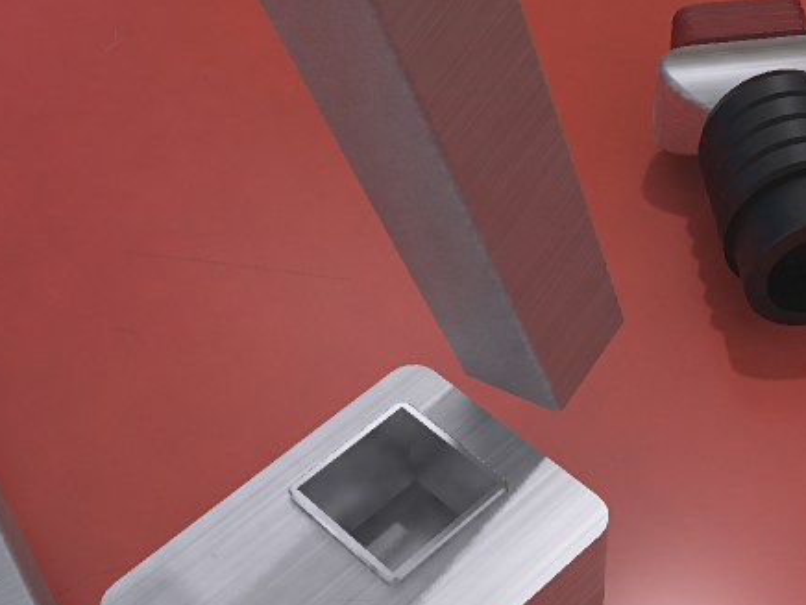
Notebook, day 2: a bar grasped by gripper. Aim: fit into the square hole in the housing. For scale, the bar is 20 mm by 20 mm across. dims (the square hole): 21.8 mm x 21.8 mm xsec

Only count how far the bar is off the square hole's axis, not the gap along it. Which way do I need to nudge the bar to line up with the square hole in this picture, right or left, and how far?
Left, 24.9 mm

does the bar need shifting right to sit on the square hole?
no

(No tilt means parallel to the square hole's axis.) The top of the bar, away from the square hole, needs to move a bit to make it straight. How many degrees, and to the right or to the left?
15° to the right

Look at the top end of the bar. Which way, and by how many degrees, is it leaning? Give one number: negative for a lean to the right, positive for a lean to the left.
+15°

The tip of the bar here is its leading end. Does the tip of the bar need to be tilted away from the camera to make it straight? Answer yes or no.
no

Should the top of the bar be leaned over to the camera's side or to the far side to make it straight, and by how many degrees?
To the far side, 3 degrees.

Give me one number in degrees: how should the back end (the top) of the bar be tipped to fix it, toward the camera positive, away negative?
-3°

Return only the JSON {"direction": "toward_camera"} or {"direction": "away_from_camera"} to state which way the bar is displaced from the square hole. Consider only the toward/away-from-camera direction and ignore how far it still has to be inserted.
{"direction": "away_from_camera"}

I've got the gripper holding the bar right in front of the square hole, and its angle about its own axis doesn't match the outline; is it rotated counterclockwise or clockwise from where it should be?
It's rotated 9° counterclockwise from where it should be.
